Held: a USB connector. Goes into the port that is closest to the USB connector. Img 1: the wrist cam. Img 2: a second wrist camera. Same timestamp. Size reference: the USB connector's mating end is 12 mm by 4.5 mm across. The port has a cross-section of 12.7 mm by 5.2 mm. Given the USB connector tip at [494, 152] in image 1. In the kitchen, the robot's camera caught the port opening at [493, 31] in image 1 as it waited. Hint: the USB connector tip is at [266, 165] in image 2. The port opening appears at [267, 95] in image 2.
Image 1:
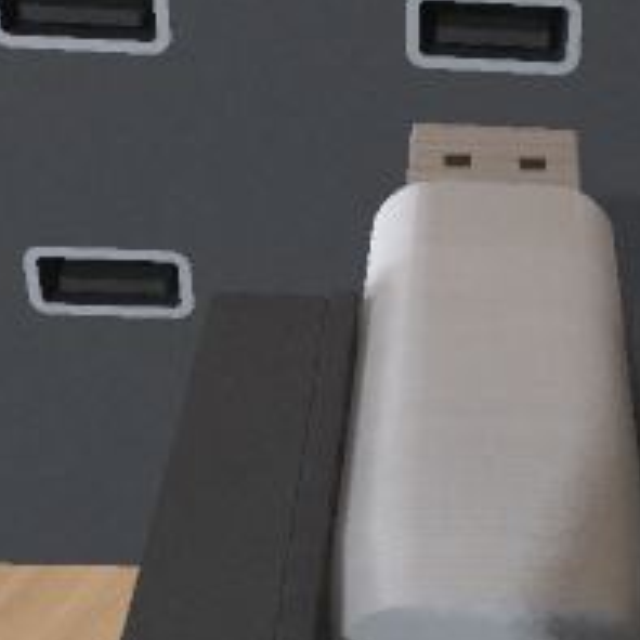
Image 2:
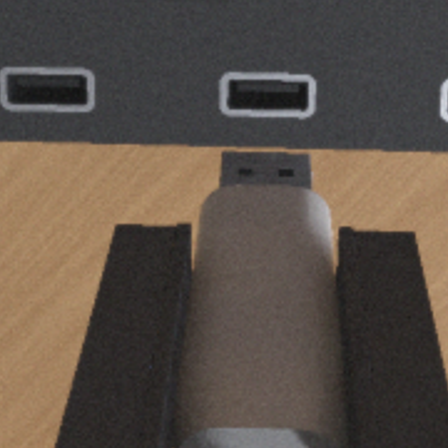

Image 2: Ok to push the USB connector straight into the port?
Yes. It's lined up and straight, so push it straight in.
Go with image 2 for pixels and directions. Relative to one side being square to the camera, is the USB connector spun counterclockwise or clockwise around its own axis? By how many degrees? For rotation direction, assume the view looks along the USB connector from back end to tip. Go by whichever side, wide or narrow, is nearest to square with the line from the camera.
0°
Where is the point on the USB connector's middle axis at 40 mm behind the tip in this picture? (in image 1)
[492, 507]
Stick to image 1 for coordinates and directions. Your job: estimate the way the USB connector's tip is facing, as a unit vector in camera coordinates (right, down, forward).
[-0.07, -0.58, 0.81]
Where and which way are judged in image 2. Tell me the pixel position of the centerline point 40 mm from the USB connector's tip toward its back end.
[261, 374]
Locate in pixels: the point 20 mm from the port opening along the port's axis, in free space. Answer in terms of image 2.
[266, 159]
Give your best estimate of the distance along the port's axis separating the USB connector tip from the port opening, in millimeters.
22 mm
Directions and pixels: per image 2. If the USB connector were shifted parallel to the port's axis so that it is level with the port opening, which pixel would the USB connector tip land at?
[267, 95]
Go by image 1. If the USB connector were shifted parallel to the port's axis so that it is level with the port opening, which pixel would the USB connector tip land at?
[493, 31]
